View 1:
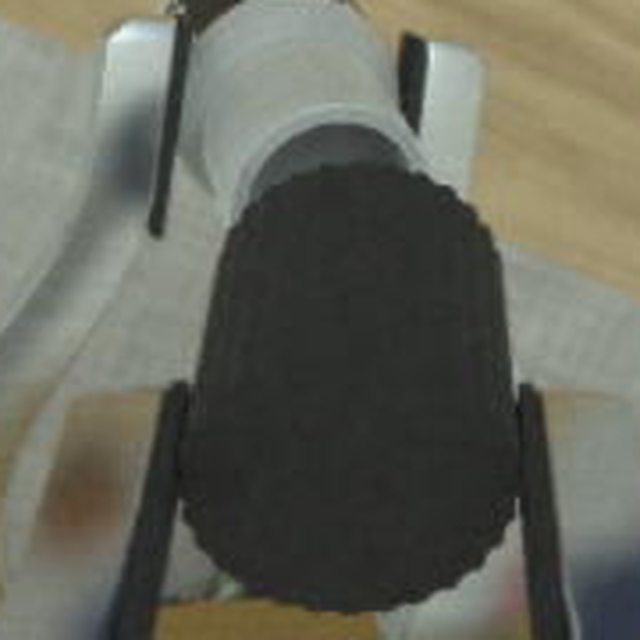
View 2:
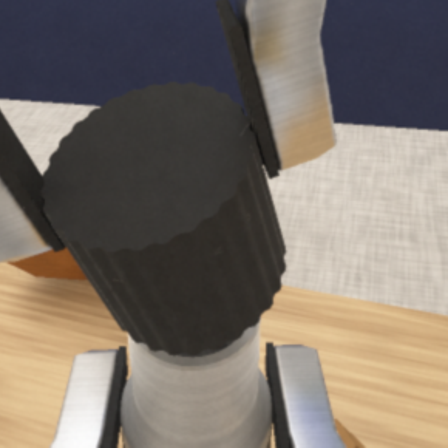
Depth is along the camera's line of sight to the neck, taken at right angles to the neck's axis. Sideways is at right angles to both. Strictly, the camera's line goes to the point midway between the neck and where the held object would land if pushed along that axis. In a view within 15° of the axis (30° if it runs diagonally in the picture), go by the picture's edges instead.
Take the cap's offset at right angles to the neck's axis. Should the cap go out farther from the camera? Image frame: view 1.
No
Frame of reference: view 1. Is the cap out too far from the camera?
Yes
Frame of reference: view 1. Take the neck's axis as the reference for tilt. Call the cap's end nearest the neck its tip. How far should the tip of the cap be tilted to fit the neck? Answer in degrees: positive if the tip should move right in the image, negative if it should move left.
-18°
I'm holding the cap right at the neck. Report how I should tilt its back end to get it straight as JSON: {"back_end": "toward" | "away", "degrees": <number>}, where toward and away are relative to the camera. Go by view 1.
{"back_end": "toward", "degrees": 3}
